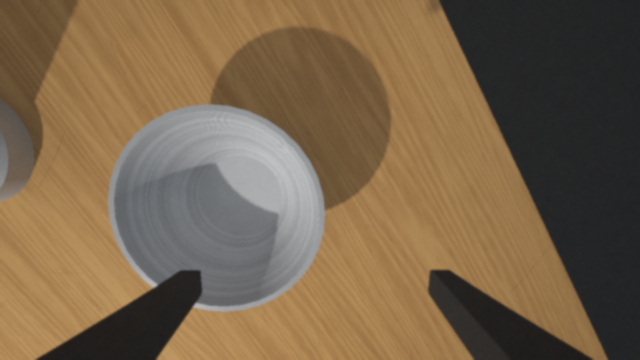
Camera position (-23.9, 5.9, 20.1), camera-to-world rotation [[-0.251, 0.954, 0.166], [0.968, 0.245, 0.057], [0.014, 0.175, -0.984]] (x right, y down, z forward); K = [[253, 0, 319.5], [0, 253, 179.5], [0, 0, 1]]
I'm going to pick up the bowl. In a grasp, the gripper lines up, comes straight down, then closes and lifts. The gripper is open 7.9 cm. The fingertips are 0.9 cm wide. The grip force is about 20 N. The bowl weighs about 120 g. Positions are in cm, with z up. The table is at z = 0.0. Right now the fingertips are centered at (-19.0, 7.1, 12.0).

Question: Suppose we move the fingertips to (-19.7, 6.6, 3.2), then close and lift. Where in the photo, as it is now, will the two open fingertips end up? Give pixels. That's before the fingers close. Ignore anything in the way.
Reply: (253, 197) and (369, 198)

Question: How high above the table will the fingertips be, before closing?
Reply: 3.2 cm

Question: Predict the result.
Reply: It swings in the fingers, since they grip too far from its center of mass.
